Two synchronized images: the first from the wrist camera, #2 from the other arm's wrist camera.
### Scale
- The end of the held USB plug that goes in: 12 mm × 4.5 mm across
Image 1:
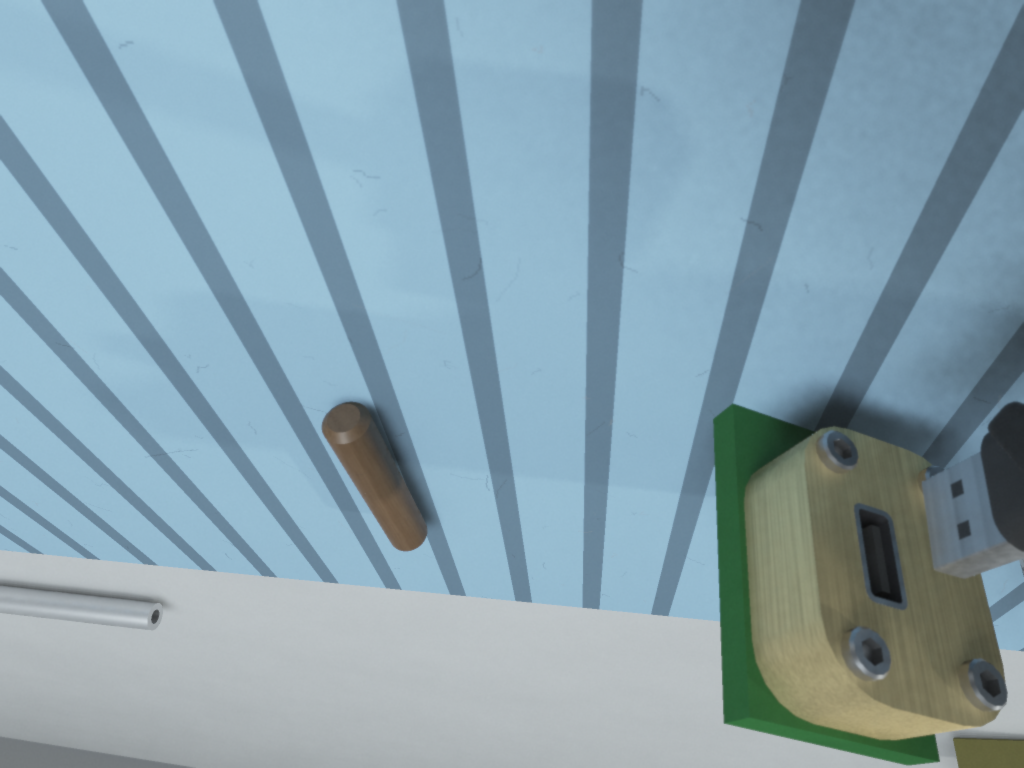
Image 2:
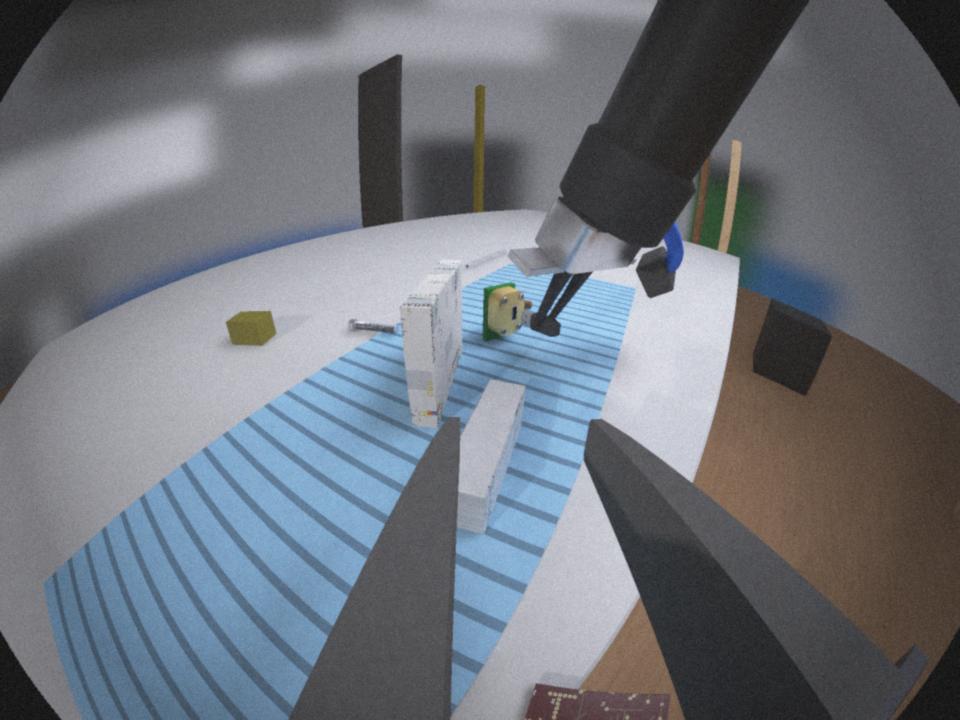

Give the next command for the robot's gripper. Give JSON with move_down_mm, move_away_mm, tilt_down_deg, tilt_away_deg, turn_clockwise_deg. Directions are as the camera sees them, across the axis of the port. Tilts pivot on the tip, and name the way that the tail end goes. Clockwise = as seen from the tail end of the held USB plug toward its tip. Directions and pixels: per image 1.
{"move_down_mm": 0.0, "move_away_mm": 0.0, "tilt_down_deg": 1, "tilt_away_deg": 6, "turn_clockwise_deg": -2}
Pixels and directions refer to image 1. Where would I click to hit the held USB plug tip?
(941, 529)
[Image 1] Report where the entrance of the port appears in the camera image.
(879, 554)
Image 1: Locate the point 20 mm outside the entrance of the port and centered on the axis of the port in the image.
(1008, 500)
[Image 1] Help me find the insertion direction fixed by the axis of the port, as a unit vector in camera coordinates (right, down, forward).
[-0.36, 0.50, 0.79]
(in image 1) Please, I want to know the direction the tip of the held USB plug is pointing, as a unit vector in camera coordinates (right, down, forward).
[-0.26, 0.49, 0.83]
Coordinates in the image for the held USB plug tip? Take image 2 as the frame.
(522, 317)
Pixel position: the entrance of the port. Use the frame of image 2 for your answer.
(514, 313)
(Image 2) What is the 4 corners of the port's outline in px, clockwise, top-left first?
(512, 307), (517, 305), (516, 319), (511, 320)
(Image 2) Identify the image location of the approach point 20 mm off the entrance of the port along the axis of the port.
(530, 320)
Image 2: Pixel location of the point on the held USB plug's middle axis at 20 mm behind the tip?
(541, 323)
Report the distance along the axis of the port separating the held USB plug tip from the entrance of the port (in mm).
10.4
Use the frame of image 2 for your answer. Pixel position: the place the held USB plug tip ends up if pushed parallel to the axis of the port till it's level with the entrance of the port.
(514, 313)
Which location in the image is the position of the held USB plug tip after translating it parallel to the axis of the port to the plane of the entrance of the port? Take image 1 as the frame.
(879, 555)
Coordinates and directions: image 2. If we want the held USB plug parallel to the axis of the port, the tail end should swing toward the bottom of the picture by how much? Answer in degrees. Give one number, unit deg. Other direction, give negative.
5
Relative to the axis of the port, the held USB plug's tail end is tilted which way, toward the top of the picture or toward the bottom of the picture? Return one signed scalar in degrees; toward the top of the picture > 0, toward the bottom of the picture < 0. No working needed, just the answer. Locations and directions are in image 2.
5
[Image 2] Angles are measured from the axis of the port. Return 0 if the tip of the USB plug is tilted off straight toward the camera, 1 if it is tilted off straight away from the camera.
0
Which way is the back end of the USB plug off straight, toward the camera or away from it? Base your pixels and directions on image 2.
Away from the camera, by 4°.
